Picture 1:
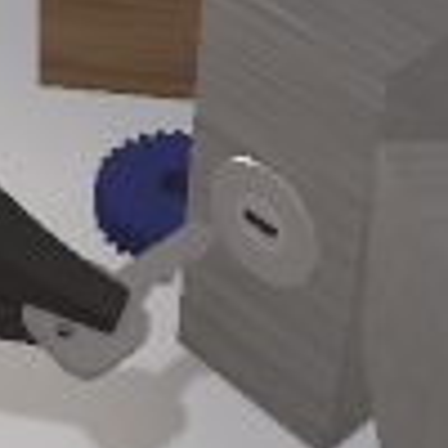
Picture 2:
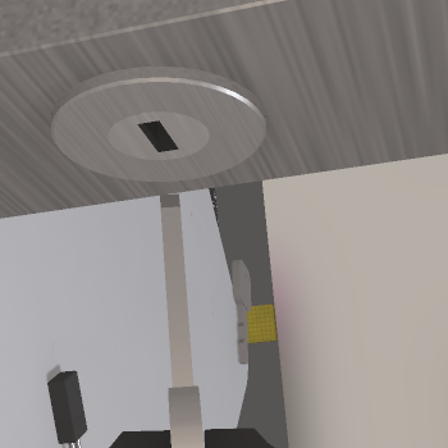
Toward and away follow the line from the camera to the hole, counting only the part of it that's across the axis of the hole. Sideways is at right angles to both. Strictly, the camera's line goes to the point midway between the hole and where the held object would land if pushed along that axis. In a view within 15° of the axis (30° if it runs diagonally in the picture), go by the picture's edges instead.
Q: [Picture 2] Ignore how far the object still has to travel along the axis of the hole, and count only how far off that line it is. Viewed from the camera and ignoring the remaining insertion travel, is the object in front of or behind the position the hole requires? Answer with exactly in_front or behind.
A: in_front
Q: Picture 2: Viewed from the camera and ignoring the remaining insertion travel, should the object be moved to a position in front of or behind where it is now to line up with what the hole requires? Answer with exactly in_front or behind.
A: behind
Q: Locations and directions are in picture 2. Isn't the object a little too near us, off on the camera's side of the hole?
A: Yes
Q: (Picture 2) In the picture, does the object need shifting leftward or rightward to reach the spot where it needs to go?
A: It needs shifting leftward.
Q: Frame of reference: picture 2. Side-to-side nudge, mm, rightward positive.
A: -1.4 mm
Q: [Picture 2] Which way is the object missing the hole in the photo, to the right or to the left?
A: It's missing it to the right.
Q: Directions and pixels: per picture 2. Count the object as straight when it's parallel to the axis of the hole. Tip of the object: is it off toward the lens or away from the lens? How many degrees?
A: Toward the lens, 2°
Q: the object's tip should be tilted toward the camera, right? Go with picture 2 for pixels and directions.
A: no
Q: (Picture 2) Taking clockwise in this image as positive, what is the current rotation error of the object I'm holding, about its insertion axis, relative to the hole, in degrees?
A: +17°
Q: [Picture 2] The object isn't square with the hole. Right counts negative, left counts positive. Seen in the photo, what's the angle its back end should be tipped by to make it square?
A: 3°
